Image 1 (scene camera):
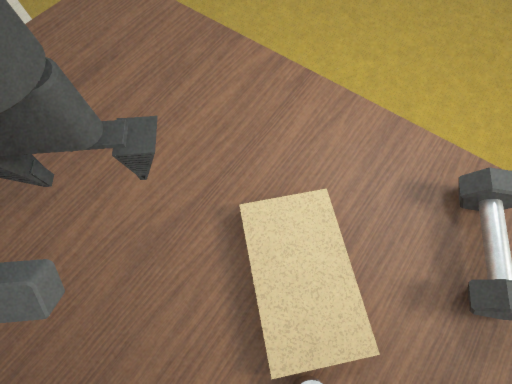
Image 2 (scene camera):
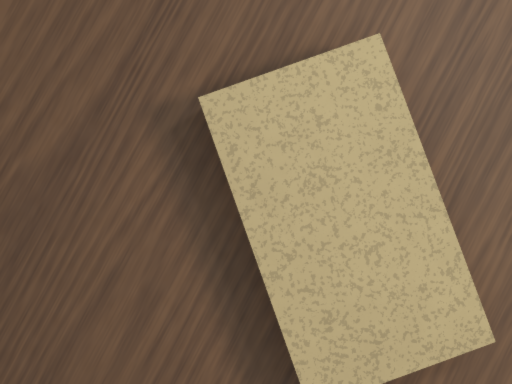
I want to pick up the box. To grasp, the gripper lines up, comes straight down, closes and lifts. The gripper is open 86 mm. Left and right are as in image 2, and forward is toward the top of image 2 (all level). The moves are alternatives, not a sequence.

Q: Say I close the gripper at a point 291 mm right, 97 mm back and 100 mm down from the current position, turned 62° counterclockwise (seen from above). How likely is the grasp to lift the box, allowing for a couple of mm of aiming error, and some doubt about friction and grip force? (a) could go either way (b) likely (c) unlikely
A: c

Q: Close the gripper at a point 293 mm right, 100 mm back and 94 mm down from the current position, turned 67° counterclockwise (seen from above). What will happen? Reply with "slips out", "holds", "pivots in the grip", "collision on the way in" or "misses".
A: slips out

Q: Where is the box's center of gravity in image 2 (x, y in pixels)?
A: [341, 218]

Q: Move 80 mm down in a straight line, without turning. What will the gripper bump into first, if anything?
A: Nothing

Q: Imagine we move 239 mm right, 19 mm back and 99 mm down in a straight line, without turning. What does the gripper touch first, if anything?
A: The box

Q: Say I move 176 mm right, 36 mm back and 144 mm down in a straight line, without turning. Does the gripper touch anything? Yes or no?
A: Yes
